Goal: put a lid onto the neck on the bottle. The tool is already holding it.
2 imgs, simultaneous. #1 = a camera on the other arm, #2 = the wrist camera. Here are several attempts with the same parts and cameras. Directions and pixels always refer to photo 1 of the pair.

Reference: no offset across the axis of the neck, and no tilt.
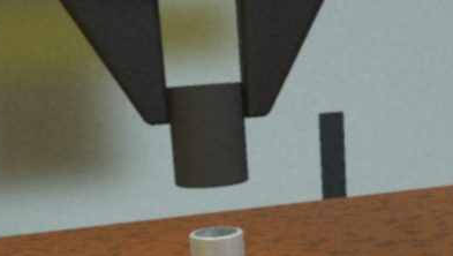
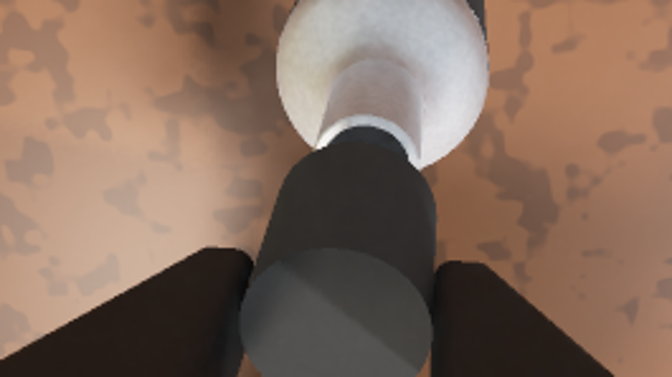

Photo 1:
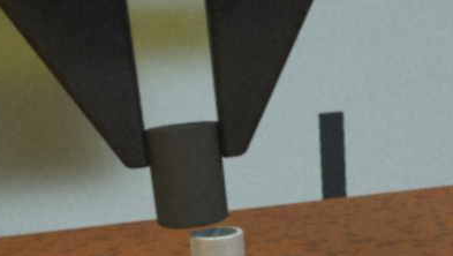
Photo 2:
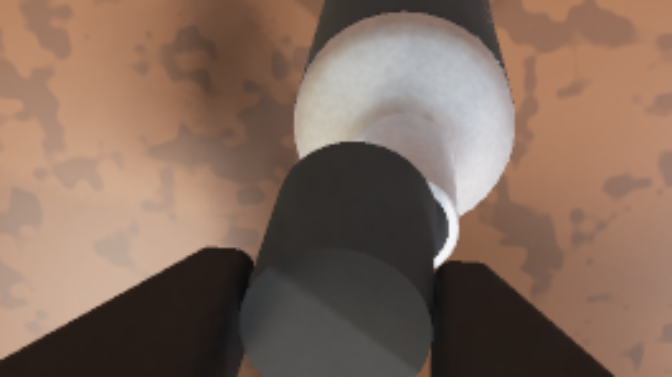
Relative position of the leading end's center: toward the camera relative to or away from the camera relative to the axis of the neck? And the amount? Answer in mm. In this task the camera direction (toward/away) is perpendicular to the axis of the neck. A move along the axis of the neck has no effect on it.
Away, 2 mm

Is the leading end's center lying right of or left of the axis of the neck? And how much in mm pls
Left, 4 mm

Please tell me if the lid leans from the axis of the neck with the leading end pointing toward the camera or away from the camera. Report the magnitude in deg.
Away, 2°
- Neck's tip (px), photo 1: (215, 232)

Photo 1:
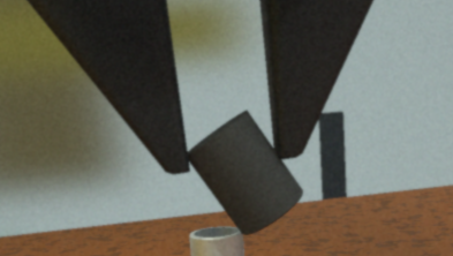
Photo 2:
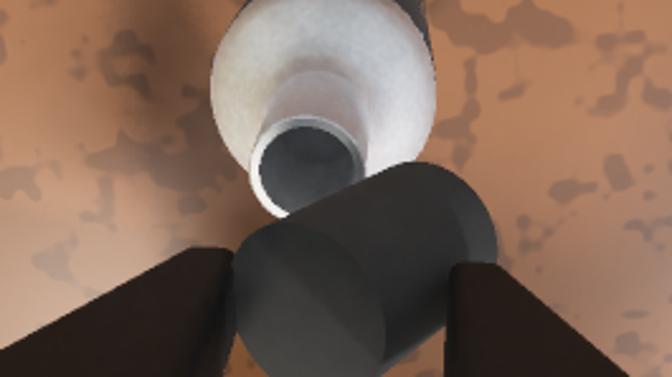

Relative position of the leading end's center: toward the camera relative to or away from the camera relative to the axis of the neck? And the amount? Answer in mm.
Toward, 3 mm

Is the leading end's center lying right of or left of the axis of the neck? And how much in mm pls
Right, 12 mm

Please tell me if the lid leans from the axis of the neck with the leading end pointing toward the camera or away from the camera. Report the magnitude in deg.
Away, 2°
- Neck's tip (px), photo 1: (215, 232)

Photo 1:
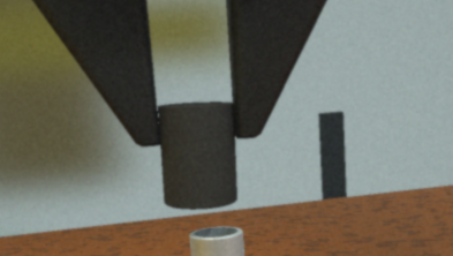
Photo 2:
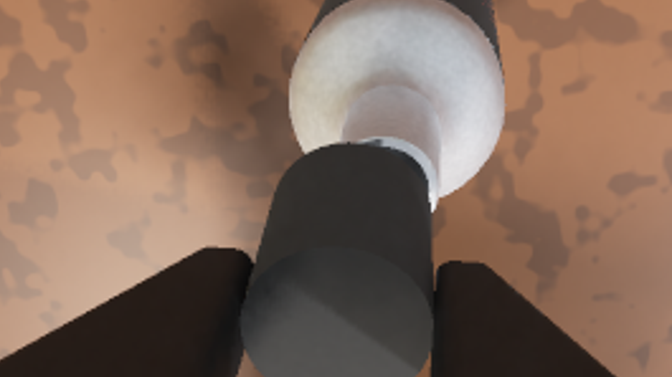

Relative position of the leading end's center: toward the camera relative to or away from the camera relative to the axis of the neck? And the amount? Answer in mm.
0 mm

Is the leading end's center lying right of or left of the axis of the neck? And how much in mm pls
Left, 3 mm

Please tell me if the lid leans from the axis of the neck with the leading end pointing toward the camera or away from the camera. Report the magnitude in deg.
Away, 3°
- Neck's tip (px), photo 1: (215, 232)

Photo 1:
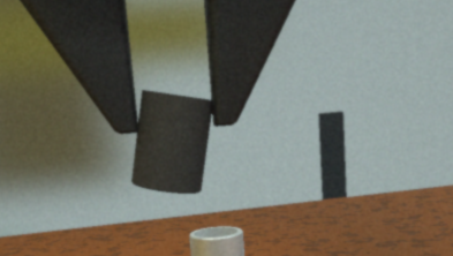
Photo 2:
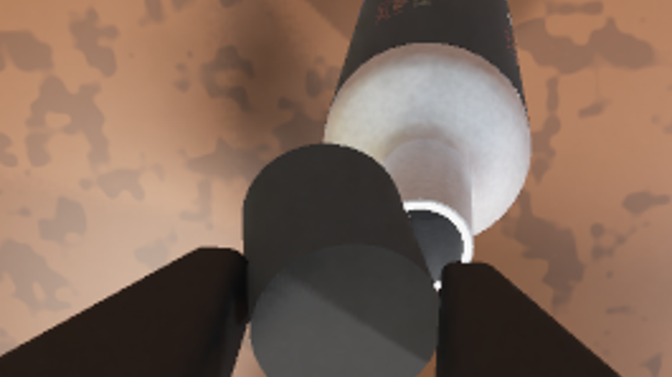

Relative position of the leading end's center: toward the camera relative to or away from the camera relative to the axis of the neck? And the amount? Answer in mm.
Away, 7 mm

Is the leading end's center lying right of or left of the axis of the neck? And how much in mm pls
Left, 9 mm

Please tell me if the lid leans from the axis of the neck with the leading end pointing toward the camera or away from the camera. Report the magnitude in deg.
0°
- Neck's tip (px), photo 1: (215, 232)

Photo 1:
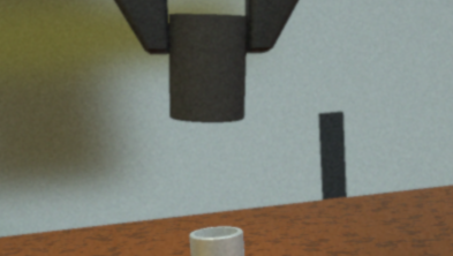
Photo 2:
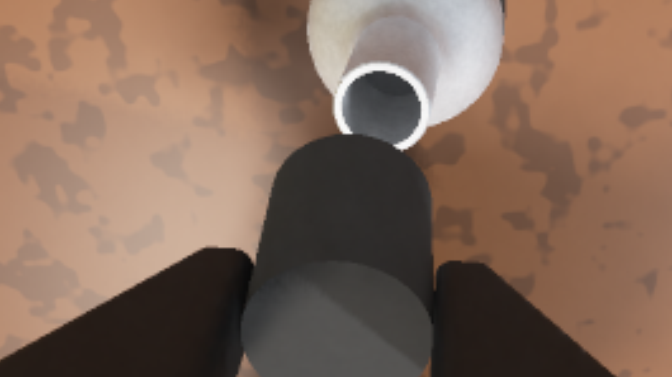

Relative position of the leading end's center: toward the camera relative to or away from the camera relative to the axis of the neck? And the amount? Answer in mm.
0 mm

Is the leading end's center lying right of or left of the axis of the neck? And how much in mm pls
0 mm

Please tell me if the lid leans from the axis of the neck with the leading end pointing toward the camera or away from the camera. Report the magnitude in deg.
Away, 5°
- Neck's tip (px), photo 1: (215, 232)
